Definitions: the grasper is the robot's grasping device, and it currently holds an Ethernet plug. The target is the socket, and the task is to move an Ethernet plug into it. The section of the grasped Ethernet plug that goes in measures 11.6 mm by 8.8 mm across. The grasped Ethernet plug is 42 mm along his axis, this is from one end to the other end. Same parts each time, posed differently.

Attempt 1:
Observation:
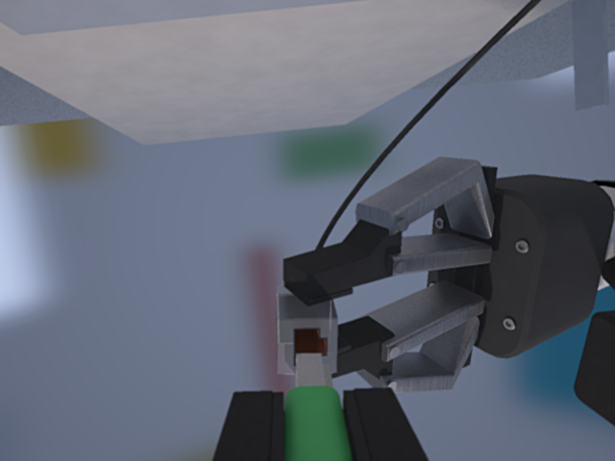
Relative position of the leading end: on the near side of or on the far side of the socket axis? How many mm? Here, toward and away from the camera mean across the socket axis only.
near side, 0.1 mm
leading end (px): (308,371)
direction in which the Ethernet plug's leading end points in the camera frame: [-0.03, -0.27, 0.96]

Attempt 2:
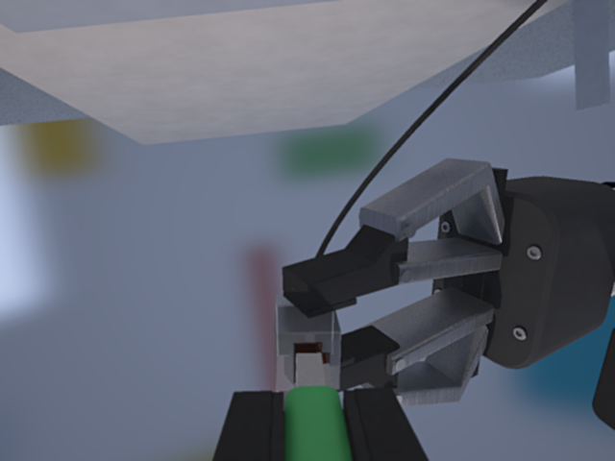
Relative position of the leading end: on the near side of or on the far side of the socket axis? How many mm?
0.0 mm
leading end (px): (308,371)
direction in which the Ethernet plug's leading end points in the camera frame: [-0.03, -0.27, 0.96]

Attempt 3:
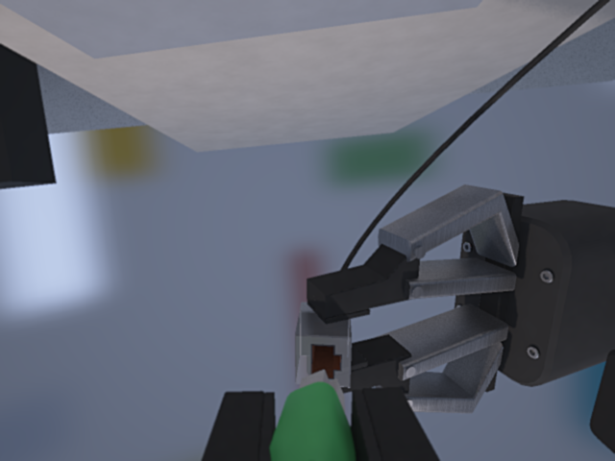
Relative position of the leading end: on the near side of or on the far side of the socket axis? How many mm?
near side, 4.9 mm
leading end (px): (321,394)
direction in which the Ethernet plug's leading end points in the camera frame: [0.10, 0.06, 0.99]

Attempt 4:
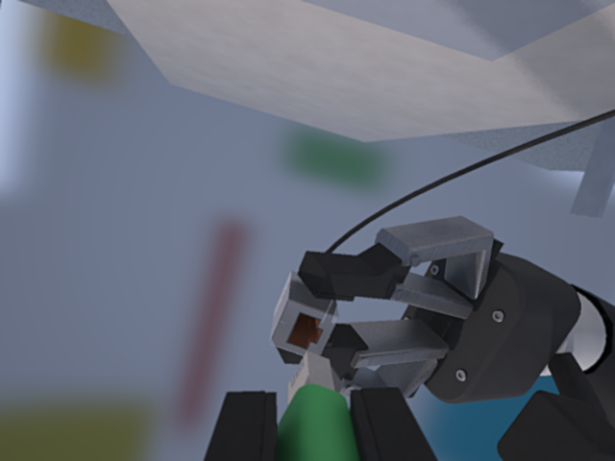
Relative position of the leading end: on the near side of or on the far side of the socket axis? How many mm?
near side, 4.5 mm
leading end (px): (308,371)
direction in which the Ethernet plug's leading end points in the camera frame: [-0.03, -0.27, 0.96]

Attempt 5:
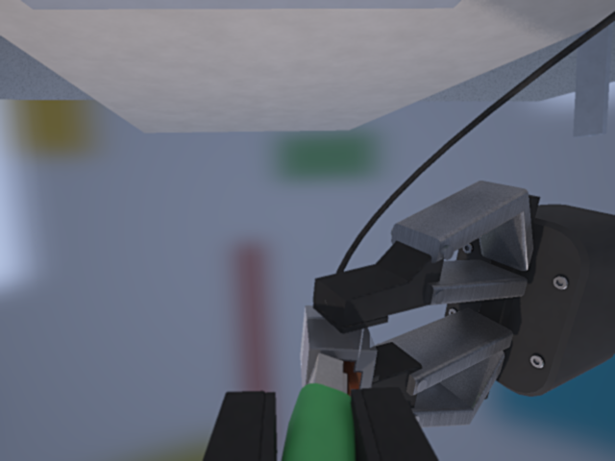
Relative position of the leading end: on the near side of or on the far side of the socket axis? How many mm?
near side, 3.0 mm
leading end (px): (324,374)
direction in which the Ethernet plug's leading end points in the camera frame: [0.13, -0.23, 0.97]

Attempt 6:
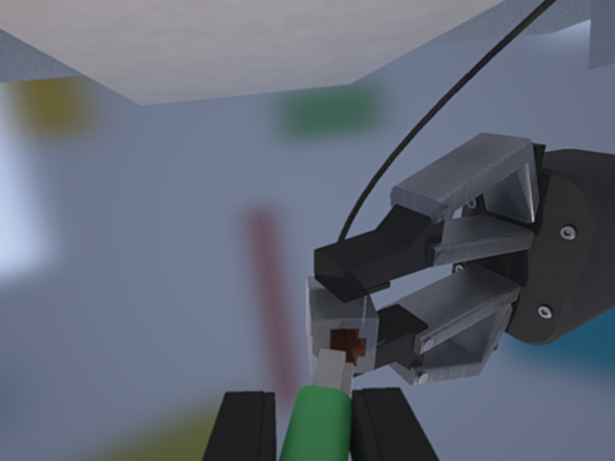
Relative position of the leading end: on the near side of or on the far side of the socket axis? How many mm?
far side, 1.7 mm
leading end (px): (332,367)
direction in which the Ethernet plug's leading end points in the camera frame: [0.21, -0.35, 0.92]

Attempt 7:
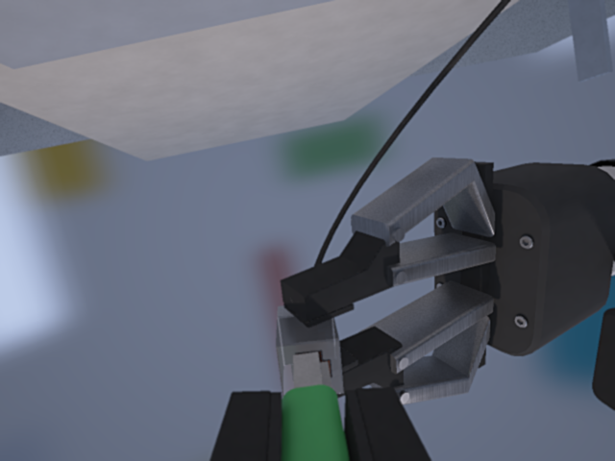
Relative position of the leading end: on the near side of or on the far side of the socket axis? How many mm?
near side, 5.5 mm
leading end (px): (308,371)
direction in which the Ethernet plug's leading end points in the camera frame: [-0.03, -0.27, 0.96]
